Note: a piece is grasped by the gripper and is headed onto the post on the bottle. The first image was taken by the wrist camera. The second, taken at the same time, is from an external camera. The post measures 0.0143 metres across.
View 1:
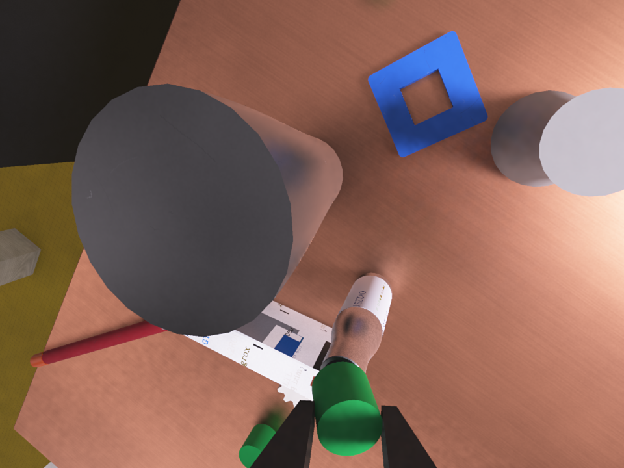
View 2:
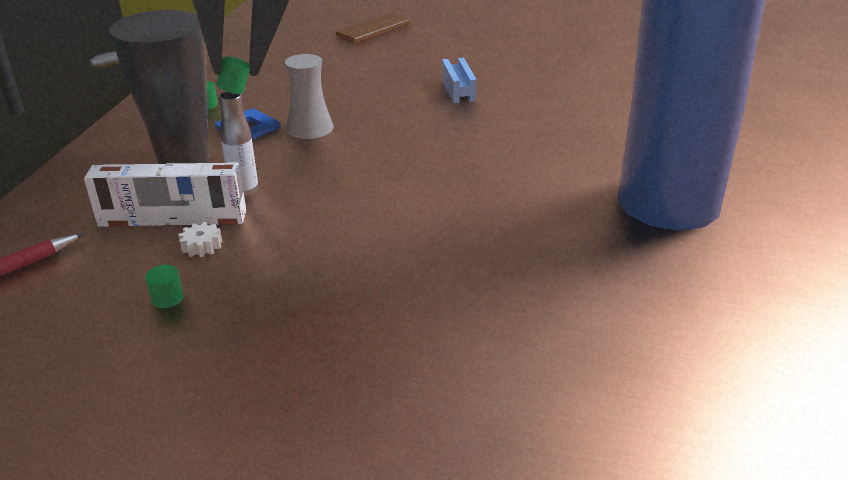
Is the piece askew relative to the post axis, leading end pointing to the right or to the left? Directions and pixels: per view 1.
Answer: Left

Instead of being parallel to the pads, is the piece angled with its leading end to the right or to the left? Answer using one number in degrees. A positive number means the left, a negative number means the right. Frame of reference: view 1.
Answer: 11

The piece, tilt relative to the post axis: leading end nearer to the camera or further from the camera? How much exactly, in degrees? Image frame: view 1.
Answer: Further, 7°

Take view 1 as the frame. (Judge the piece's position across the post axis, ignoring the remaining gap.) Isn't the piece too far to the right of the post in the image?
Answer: Yes

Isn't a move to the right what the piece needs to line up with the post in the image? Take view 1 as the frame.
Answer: No

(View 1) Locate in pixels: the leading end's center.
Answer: (340, 386)

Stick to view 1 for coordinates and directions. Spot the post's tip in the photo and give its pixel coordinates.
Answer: (340, 376)

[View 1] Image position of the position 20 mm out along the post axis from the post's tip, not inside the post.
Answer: (324, 420)

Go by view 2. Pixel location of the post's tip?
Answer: (229, 95)

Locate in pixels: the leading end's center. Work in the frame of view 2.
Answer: (229, 87)

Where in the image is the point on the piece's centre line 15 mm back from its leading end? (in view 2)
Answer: (235, 65)

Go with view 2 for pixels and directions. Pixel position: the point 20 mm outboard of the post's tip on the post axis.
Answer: (225, 65)

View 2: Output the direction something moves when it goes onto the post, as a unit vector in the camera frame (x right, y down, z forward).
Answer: [0.00, 0.82, 0.58]

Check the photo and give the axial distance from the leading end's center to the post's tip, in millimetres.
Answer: 4.9 mm

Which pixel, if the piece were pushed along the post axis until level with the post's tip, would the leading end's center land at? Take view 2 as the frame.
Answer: (231, 94)

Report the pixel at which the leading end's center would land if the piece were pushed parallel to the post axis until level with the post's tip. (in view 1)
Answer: (343, 376)
